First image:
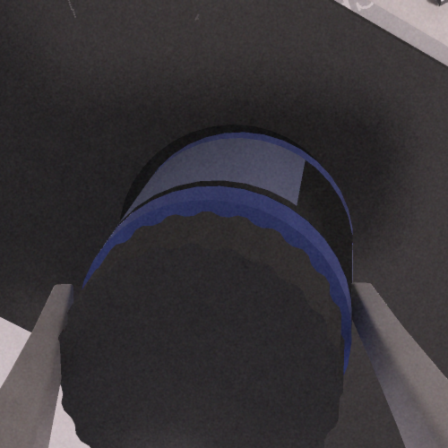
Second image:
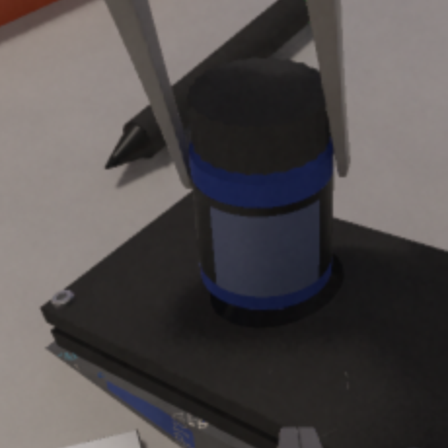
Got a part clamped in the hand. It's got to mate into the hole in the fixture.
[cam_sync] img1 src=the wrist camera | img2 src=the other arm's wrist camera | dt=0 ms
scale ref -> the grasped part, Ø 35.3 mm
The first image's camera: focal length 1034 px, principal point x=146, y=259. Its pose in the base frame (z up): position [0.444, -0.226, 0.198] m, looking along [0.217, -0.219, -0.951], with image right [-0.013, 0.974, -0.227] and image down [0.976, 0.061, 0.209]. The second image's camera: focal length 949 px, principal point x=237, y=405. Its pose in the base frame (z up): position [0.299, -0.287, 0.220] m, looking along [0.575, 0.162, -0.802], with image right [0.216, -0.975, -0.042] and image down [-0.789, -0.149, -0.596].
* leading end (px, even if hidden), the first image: x=242, y=235
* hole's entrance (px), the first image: x=231, y=235
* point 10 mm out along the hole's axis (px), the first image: x=235, y=254
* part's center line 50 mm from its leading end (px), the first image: x=199, y=369
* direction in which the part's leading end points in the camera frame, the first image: [0.19, -0.34, 0.92]
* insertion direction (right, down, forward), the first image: [0.01, -0.33, 0.94]
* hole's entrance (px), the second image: x=275, y=283
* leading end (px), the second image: x=266, y=273
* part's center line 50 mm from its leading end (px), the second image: x=259, y=102
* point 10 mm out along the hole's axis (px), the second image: x=268, y=253
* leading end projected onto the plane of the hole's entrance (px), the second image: x=269, y=286
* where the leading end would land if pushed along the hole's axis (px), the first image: x=240, y=227
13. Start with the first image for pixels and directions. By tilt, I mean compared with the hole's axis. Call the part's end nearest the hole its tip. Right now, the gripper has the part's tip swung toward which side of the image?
Right
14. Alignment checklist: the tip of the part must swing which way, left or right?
left
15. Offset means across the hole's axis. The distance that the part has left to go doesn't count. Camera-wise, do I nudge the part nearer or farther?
farther
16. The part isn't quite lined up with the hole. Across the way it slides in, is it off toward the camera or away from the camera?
toward
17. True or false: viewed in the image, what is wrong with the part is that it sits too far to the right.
True
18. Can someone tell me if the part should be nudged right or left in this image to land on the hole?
It should be nudged left.
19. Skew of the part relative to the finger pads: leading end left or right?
right
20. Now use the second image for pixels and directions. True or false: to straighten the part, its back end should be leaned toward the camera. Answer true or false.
false
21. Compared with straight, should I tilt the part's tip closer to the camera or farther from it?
Closer to the camera.
